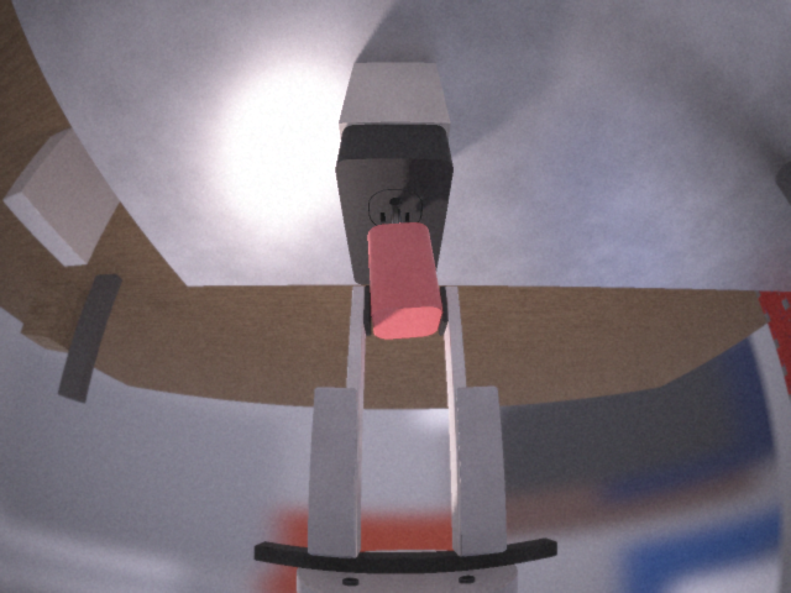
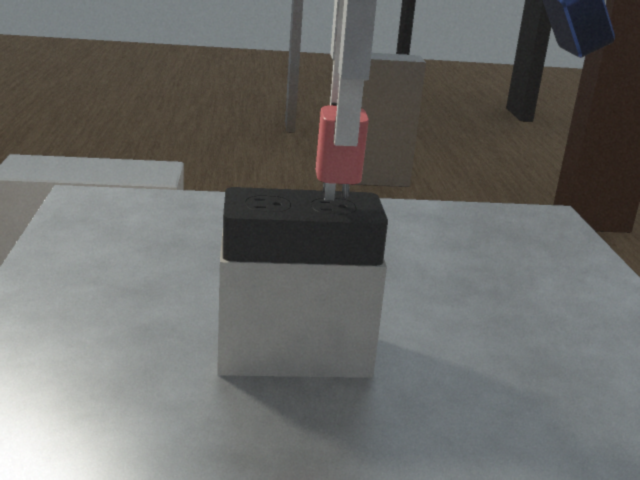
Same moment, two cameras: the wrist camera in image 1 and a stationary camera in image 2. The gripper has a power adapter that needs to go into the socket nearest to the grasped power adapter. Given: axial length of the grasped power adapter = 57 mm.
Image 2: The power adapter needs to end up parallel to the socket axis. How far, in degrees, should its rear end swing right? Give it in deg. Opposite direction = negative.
-1
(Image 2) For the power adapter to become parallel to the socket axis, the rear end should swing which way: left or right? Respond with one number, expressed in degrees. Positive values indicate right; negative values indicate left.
-1
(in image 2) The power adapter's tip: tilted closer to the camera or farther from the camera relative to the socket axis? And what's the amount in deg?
Farther, 5 degrees
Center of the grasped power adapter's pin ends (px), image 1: (395, 218)
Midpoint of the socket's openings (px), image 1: (395, 210)
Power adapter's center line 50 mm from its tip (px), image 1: (405, 309)
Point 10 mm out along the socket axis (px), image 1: (395, 225)
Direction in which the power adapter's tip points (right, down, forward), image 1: [-0.08, -0.86, 0.50]
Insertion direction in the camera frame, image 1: [0.00, -0.87, 0.50]
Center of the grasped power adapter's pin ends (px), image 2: (336, 196)
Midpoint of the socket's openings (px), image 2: (333, 206)
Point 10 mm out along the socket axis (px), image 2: (335, 191)
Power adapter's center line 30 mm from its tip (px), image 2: (340, 153)
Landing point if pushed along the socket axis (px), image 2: (335, 206)
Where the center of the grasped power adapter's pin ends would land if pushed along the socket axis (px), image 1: (395, 209)
